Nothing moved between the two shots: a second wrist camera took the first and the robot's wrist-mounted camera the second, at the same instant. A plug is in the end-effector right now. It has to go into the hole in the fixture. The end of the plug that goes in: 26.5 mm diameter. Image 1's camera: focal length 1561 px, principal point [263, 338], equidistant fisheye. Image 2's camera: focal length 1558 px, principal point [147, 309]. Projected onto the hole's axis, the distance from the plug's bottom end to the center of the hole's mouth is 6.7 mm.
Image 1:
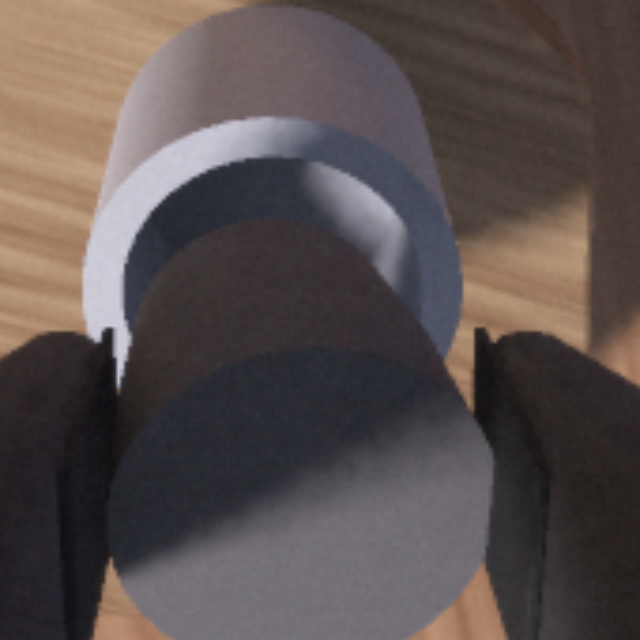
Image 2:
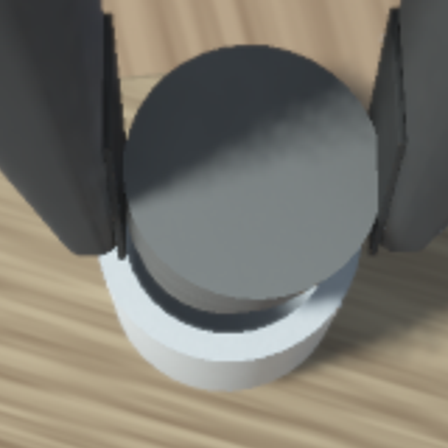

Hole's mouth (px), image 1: [272, 297]
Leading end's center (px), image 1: [265, 339]
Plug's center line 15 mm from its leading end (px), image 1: [285, 431]
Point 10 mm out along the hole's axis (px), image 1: [273, 351]
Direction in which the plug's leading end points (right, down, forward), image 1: [-0.10, -0.47, 0.87]
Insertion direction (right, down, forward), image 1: [0.00, -0.47, 0.88]
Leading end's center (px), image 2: [224, 223]
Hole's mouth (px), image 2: [228, 230]
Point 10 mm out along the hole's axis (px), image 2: [230, 212]
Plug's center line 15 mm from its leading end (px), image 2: [239, 196]
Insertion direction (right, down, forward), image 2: [0.04, 0.16, 0.99]
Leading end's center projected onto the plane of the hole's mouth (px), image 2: [223, 235]
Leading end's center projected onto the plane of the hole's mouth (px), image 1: [265, 303]
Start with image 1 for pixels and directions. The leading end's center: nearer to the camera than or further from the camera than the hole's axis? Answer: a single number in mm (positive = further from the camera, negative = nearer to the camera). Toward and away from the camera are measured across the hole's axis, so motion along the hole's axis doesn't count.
0.7
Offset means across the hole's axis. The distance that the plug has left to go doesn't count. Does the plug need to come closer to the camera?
Yes.
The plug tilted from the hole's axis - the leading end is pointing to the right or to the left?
Left
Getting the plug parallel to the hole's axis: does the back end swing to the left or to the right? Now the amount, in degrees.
6° left
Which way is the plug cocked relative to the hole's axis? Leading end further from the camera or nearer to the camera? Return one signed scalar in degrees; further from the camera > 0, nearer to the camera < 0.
0
